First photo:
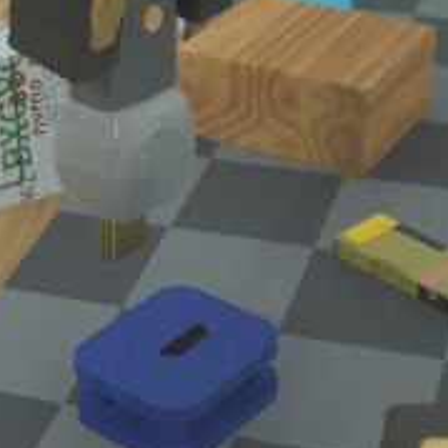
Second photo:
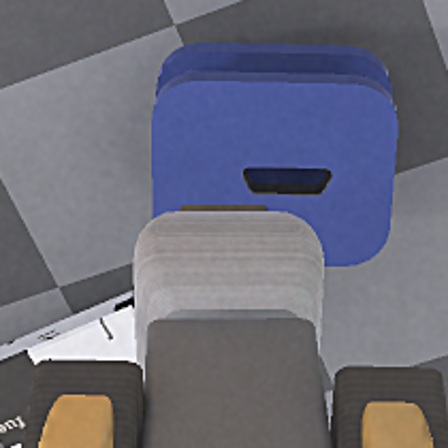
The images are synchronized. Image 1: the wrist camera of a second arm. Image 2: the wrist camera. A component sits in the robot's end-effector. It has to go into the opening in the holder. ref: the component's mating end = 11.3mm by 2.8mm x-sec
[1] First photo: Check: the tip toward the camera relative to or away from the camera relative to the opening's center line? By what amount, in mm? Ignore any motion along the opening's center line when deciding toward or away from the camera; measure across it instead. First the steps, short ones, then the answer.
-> The first photo: tip at [125, 251], opening at [186, 340]
The second photo: tip at [223, 213], opening at [287, 181]
Let g be the gap along the axis, d the offset away from the first photo's camera, and s the offset to the right in the first photo
s ≈ -11.1 mm
In the first photo it looks 16.8 mm out along the axis: 0.81 g + 0.58 d + 0.01 s = 16.8
In the second photo it looks 3.8 mm out along the axis: 0.47 g - 0.54 d + 0.7 s = 3.8
Solving: g = 22.3 mm, d = -2.0 mm
Answer: Toward, 2.0 mm
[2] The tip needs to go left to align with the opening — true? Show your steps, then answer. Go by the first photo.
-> Tip at [125, 251], opening at [186, 340]
Gap along the axis ≈ 22.4 mm
Pushed straight in, it lands at [130, 348]
Its miss has a component of 56.5 px left
Scale that way ≈ 5.1 px/mm
Offset = 56.5 / 5.1 = 11.1 mm
Answer: No
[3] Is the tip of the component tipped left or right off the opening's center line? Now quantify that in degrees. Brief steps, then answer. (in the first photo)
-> Tip at [125, 251]
30 mm back along its center line: [123, 103]
If it were straight, that would be at [118, 105]
The difference has a component of 5.2 px right
At about 5.68 px/mm, that's 5.2 / 5.68 = 0.9 mm
Its tail end leans asin(0.9 / 30) = 2° that way, so its tip points left
Answer: Left, 2°
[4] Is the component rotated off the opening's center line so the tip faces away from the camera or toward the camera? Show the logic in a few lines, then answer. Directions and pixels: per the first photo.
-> Tip at [125, 251]
30 mm back along its center line: [123, 103]
If it were straight, that would be at [118, 105]
The difference has a component of 2.7 px away from the camera
At about 2.54 px/mm, that's 2.7 / 2.54 = 1.1 mm
Its tail end leans asin(1.1 / 30) = 2° that way, so its tip points toward the camera
Answer: Toward
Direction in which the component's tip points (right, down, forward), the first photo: [0.00, 0.87, 0.50]
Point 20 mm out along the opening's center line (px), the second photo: [289, 251]
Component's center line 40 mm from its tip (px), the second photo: [232, 396]
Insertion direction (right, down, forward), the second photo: [0.02, -0.49, 0.87]
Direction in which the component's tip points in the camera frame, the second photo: [-0.03, -0.49, 0.87]
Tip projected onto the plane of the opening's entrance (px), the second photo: [227, 137]
